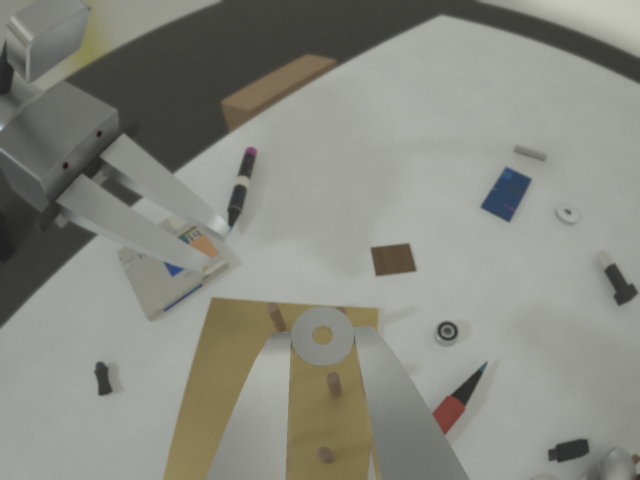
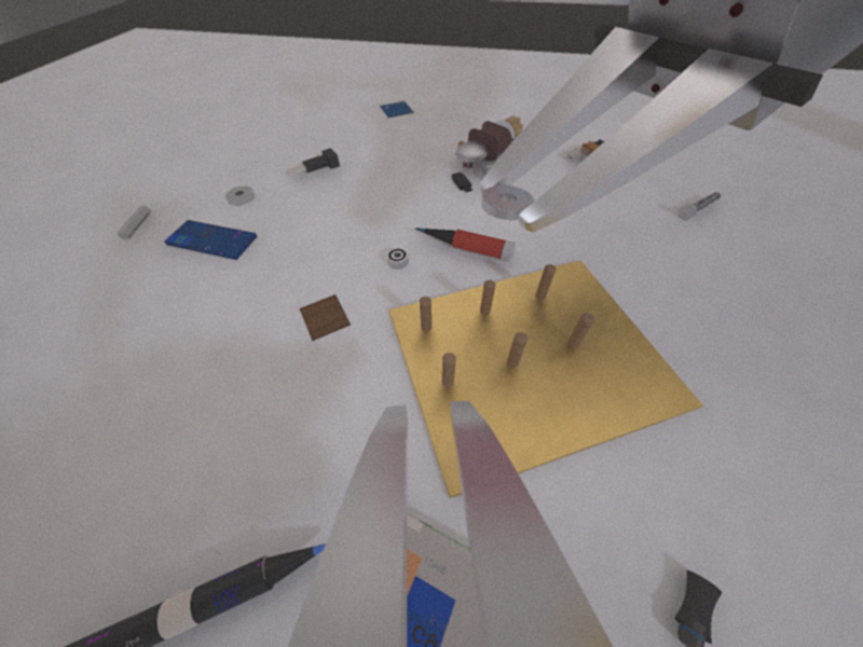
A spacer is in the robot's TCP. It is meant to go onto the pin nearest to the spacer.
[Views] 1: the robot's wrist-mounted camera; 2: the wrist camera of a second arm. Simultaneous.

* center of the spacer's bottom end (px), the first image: [322, 339]
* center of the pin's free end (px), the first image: [332, 377]
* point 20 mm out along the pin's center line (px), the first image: [330, 365]
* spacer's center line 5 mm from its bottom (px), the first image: [322, 335]
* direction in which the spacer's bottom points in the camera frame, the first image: [0.03, 0.57, 0.82]
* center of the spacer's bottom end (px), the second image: [506, 206]
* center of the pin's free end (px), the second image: [490, 282]
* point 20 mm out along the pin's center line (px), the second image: [494, 259]
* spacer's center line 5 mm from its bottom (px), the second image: [507, 197]
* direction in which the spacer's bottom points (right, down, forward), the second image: [-0.03, 0.69, 0.73]
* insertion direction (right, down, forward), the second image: [0.02, 0.61, 0.79]
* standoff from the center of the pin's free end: 57 mm
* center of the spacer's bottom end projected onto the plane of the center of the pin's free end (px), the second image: [492, 282]
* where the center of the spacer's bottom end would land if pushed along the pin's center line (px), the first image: [331, 379]

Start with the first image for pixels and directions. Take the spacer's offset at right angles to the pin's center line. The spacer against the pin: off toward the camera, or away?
toward the camera

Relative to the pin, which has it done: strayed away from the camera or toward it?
toward

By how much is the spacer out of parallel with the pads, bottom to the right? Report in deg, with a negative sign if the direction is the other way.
-0.2

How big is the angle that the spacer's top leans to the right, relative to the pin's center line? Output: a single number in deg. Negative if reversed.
2.8

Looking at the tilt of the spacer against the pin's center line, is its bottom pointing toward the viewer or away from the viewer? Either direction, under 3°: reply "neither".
away
